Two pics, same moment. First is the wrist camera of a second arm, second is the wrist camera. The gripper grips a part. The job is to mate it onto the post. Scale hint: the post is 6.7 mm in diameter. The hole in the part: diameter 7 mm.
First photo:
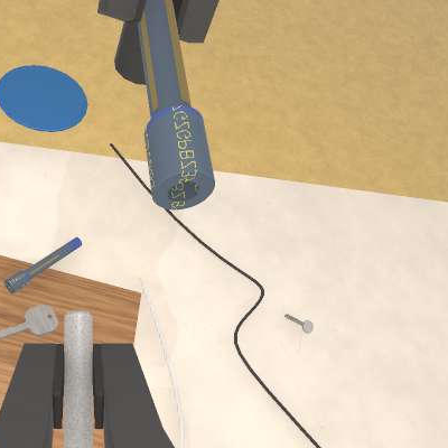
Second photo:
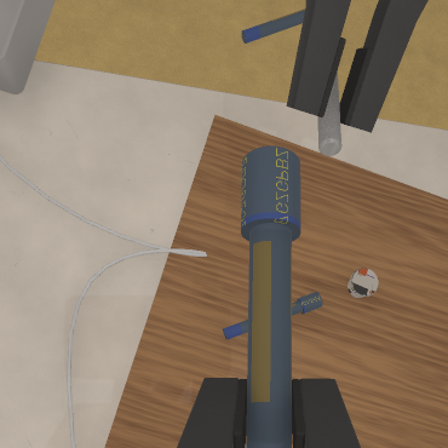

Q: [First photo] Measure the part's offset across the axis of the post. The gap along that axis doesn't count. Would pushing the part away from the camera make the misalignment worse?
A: No
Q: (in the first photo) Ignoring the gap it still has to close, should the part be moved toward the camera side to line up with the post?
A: No
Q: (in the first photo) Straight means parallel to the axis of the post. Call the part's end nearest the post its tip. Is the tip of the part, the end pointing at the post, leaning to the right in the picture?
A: Yes
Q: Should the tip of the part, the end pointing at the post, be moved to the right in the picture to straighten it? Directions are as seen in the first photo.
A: No
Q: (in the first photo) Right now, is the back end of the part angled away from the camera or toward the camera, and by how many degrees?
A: Away from the camera, 8 degrees
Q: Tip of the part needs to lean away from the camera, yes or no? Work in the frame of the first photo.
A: Yes
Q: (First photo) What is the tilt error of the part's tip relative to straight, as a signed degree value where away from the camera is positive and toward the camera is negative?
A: -8°
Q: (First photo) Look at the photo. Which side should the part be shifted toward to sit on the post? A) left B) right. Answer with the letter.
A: A
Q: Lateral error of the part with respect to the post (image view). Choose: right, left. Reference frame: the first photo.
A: Right
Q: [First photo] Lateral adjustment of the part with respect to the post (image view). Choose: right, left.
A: Left
